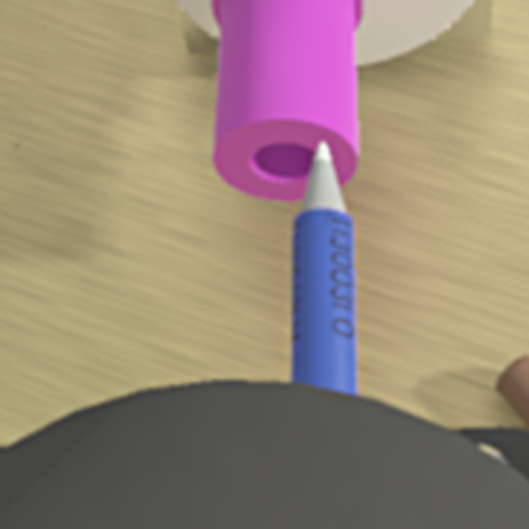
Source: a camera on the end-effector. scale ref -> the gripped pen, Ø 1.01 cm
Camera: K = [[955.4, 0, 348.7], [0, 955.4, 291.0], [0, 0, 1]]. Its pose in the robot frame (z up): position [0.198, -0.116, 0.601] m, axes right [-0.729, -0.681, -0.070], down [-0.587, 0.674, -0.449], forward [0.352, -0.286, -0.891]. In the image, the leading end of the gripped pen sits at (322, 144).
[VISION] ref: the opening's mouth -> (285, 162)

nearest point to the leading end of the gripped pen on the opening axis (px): (285, 171)
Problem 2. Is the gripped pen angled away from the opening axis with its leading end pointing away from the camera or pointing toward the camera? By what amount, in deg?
0°
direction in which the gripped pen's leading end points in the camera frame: [-0.02, -0.89, 0.45]
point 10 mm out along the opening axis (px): (284, 210)
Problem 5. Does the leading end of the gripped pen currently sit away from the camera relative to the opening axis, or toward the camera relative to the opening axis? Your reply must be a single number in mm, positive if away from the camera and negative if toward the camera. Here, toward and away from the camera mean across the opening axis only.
-8
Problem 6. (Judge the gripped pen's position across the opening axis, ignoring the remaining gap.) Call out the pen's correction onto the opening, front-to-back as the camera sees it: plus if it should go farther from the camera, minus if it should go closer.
+8 mm
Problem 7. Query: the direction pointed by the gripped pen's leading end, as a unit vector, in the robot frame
[0.70, -0.72, 0.00]
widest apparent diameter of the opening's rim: 64 px
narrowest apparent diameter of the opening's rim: 37 px
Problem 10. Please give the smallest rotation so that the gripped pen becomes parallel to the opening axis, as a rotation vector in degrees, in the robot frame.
[0, 0, 0]
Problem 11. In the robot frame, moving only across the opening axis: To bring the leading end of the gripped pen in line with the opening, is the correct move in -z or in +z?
-z
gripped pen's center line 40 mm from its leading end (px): (323, 359)
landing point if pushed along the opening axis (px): (322, 136)
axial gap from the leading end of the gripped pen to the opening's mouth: 2 mm
